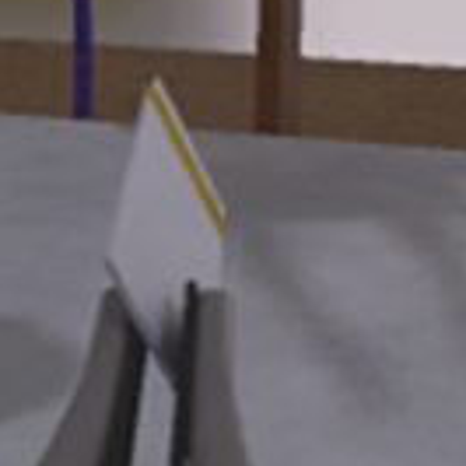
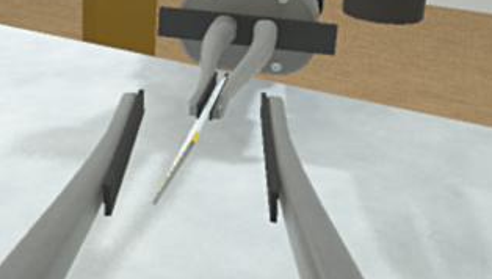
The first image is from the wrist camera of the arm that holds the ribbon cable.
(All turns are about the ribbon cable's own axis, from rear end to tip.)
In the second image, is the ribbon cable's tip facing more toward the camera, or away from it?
Toward
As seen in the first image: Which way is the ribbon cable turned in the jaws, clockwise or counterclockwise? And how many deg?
27 degrees counterclockwise
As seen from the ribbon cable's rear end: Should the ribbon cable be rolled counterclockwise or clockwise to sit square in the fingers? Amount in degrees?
27 degrees clockwise
